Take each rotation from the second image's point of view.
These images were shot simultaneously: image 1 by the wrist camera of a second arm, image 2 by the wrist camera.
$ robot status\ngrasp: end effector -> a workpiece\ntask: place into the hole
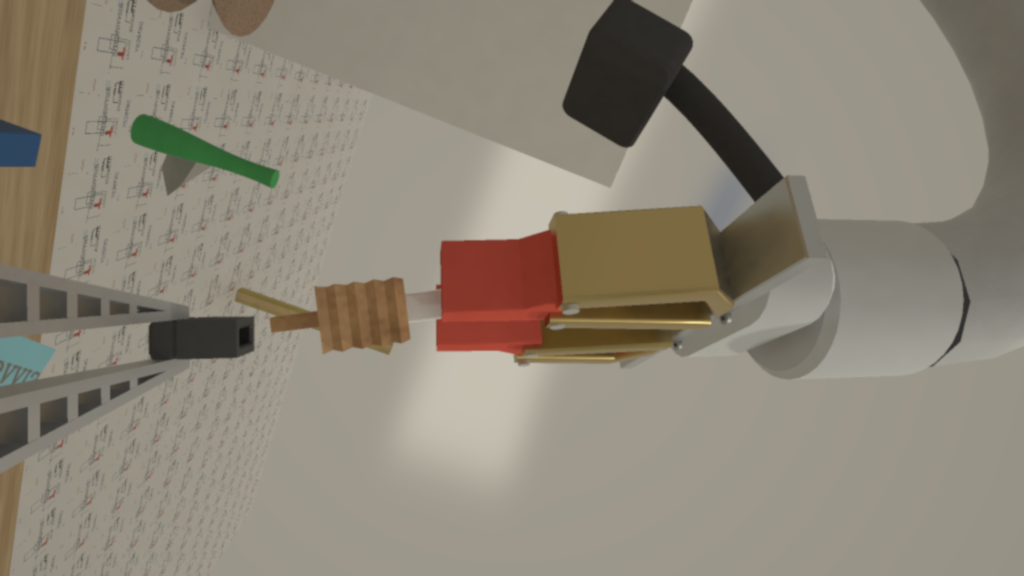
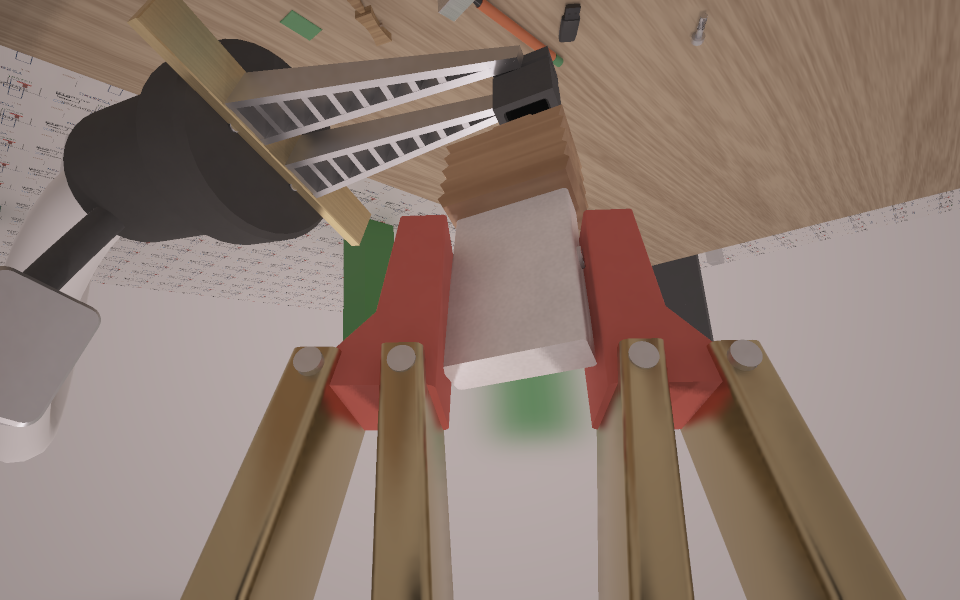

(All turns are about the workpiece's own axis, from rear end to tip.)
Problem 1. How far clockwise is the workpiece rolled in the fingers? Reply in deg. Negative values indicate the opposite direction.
-19.9

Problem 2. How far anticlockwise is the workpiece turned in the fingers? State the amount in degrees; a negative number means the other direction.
19.9
